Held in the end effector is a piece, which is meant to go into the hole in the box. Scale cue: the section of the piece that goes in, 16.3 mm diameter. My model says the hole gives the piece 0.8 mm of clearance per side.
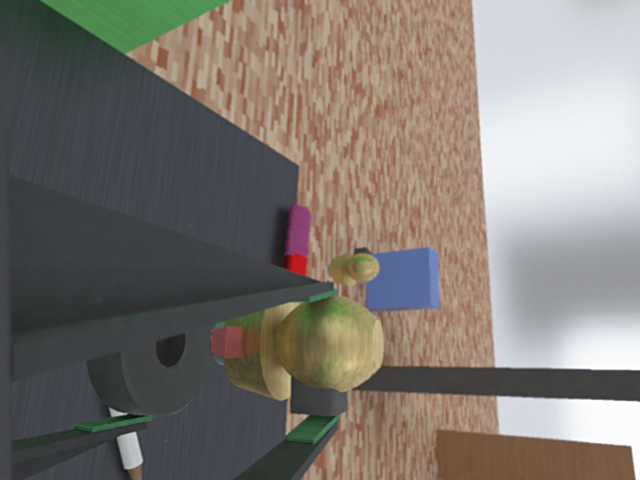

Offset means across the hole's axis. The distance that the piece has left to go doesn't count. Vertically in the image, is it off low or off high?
High
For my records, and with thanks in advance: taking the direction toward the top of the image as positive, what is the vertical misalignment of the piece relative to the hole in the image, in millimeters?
+0.8 mm
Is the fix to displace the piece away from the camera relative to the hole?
No
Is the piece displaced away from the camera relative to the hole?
Yes
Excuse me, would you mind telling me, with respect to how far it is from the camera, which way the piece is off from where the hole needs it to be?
Too far from the camera
